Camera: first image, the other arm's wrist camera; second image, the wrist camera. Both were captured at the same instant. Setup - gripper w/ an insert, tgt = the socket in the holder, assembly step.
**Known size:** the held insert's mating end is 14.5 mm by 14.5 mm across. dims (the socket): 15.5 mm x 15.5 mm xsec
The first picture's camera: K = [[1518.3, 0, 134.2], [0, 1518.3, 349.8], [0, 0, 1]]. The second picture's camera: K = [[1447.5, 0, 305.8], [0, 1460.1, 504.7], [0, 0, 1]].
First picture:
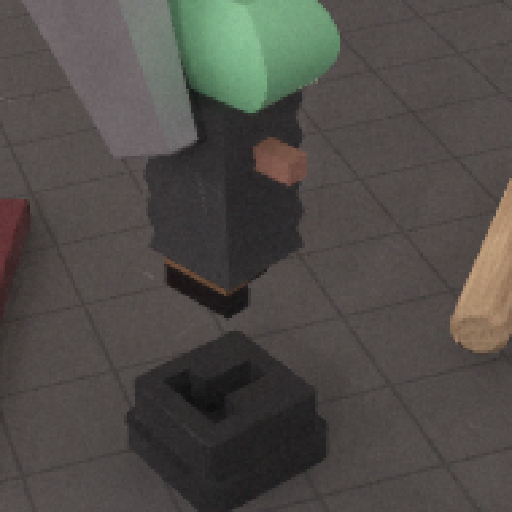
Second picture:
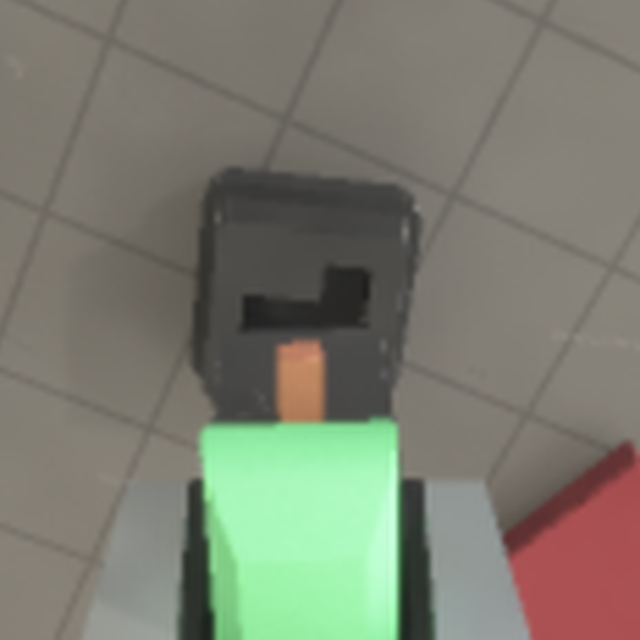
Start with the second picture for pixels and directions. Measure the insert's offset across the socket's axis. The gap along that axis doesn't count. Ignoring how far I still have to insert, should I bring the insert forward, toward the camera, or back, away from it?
I should bring it back.

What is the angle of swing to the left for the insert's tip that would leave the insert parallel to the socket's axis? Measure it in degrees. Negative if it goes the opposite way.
0.0

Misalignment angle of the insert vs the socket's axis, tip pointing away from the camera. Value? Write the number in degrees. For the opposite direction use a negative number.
0.0

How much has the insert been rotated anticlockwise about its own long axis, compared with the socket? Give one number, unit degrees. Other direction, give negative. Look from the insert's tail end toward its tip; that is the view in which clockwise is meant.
8.1
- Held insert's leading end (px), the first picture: (227, 284)
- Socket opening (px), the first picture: (223, 384)
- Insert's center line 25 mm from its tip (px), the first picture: (222, 154)
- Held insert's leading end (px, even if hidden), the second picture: (304, 381)
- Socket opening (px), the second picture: (303, 321)
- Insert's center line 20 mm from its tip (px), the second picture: (305, 468)
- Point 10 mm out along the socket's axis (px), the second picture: (303, 354)
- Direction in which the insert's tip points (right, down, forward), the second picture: [0.00, -0.50, 0.87]
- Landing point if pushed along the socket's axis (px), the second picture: (304, 303)
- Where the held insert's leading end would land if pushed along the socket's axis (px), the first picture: (232, 390)
